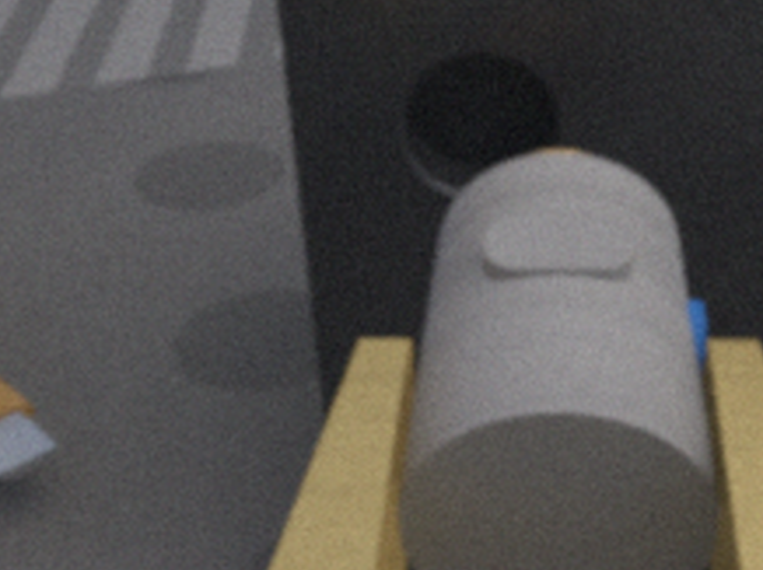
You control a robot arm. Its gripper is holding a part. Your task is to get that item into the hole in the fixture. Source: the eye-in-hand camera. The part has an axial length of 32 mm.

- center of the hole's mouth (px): (481, 128)
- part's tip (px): (558, 206)
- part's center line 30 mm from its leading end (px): (558, 505)
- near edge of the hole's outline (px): (475, 58)
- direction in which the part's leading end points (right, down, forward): [0.02, -0.64, 0.77]
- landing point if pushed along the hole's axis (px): (551, 141)

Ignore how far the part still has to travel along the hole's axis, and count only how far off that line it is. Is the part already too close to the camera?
No

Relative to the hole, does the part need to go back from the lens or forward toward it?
Forward toward the lens, 1.6 mm.

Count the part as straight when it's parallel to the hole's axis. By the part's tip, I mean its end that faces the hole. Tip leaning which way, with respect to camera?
Toward the camera.

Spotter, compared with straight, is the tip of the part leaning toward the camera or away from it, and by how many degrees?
Toward the camera, 7°

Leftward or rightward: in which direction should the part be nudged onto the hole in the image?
Leftward

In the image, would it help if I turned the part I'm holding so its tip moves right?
No

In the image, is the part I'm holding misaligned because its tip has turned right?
Yes
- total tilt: 8°
